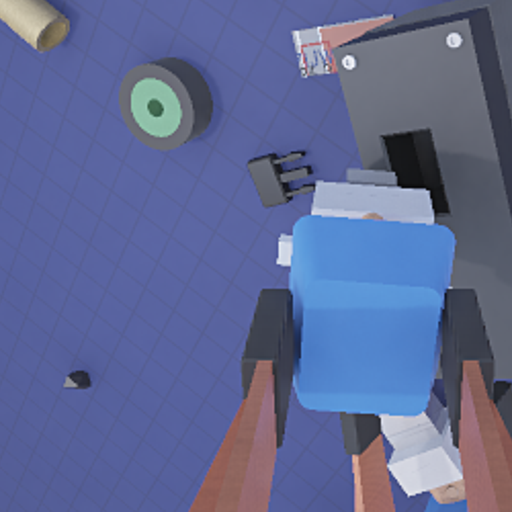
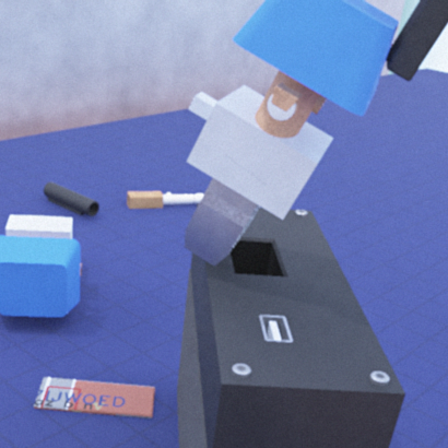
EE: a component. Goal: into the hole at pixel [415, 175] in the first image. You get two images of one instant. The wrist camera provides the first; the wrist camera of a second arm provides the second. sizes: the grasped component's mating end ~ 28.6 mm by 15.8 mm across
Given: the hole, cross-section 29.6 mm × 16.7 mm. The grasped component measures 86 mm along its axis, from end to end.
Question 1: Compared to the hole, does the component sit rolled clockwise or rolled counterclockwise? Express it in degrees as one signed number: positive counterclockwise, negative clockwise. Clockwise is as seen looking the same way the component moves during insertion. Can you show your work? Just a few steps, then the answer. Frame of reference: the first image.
Across its tip, its midline runs from (351, 199) to (384, 202)
Matched to the hole, that would run from (351, 205) to (384, 196)
So it's rolled about 20° clockwise
Answer: -20
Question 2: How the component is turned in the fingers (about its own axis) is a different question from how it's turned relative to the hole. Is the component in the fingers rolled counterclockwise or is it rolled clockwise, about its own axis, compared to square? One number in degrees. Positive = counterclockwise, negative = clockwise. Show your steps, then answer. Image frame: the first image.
Across its tip, its midline runs from (351, 199) to (384, 202)
Square in the fingers, that would run from (351, 201) to (384, 201)
So it's rolled about 5° clockwise
Answer: -5
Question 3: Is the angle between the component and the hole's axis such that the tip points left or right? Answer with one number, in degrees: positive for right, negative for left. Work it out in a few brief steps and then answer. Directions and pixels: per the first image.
Tip at (367, 201)
50 mm back along its center line: (367, 273)
If it were straight, that would be at (304, 267)
The difference has a component of 59.6 px right
At about 3.33 px/mm, that's 59.6 / 3.33 = 17.9 mm
Its rear end leans asin(17.9 / 50) = 21° that way, so its tip points left
Answer: -21
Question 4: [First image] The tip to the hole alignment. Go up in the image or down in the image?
Up
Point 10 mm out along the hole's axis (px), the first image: (405, 186)
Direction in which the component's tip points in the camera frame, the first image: [0.00, -0.33, 0.94]
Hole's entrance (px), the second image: (254, 255)
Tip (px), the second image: (208, 246)
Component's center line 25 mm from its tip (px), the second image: (243, 184)
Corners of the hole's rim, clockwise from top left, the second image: (227, 236), (272, 239), (285, 275), (235, 272)
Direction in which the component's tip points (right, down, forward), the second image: [-0.42, 0.73, 0.54]
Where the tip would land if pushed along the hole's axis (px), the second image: (206, 258)
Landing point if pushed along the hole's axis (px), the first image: (372, 195)
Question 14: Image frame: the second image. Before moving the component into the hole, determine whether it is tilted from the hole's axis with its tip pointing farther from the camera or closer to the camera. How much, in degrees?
3 degrees farther
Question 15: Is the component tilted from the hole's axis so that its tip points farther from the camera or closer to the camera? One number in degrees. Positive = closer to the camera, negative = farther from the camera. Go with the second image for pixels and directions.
-3
